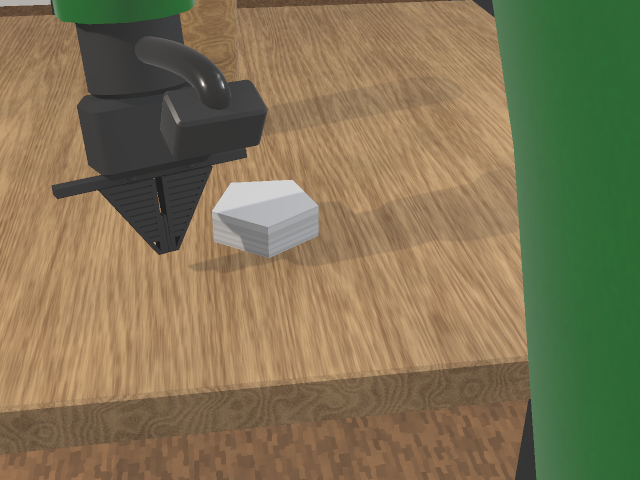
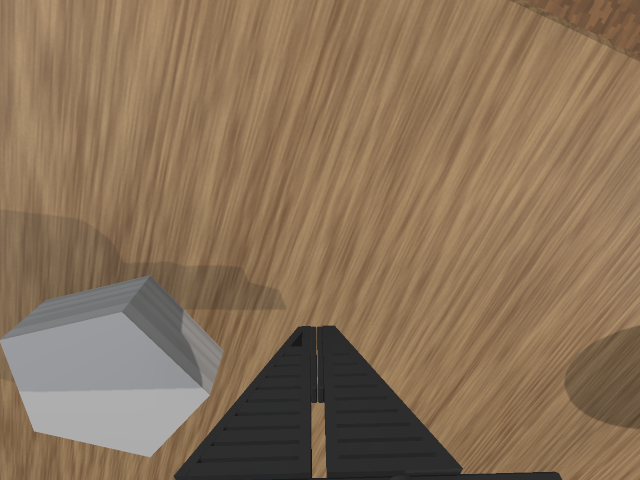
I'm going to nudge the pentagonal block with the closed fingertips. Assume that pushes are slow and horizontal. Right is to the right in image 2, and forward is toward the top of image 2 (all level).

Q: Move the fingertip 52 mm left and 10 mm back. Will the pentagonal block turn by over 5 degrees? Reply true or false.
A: false

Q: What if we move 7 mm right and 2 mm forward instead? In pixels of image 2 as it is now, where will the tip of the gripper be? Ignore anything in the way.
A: [335, 329]
